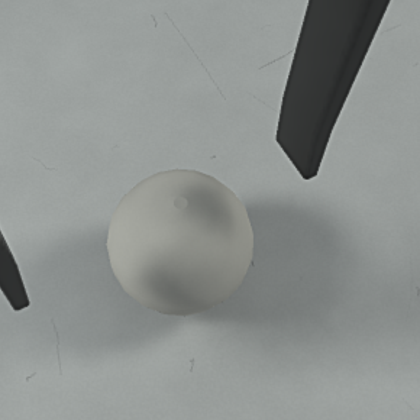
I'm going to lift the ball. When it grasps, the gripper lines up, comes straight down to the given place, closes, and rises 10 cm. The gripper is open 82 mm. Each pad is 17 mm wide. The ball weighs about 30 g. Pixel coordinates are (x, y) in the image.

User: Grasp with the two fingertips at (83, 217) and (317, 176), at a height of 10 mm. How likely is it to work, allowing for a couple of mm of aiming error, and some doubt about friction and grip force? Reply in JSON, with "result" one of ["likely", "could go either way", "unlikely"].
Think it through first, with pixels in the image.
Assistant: Way in: clear.
The fingers overlap it by 30 mm from their tips.
They only catch its edge, so the first finger pushes it aside.
Answer: {"result": "unlikely"}
